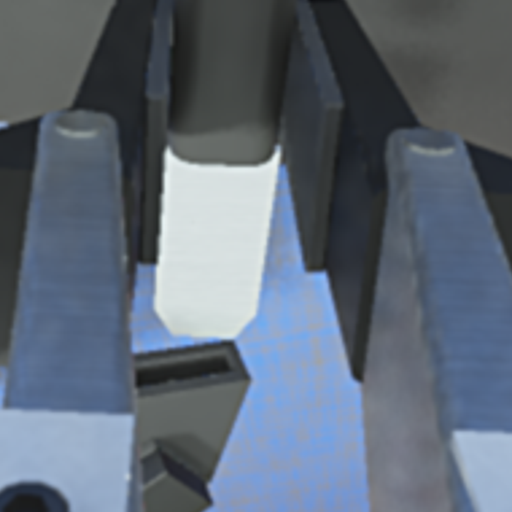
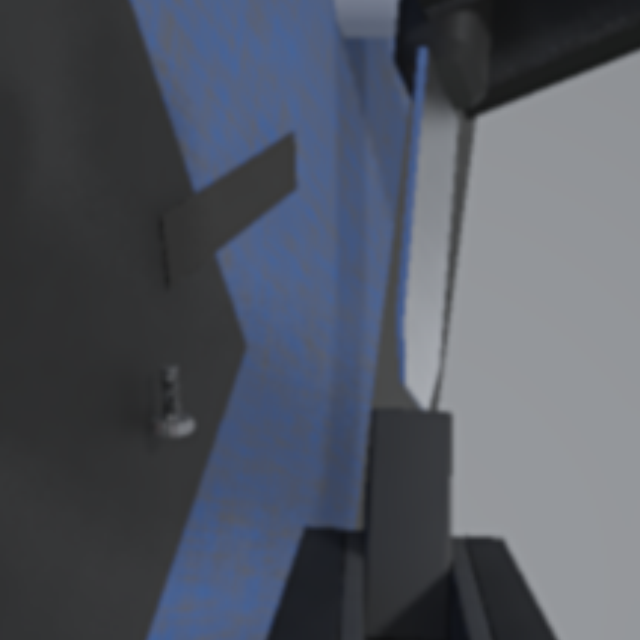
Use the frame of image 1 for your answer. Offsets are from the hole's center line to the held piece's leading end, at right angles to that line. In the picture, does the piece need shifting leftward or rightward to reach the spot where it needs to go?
It needs shifting leftward.

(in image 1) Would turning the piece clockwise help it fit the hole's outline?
No.

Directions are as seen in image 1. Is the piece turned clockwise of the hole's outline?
Yes.

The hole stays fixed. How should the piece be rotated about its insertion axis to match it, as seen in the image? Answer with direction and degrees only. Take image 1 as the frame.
counterclockwise 20 degrees

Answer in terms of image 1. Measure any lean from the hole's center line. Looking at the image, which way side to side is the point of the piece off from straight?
Right

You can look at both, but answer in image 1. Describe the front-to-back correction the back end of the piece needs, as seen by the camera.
Leaning away from the camera

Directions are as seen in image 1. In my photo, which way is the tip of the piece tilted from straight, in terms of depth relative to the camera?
Away from the camera
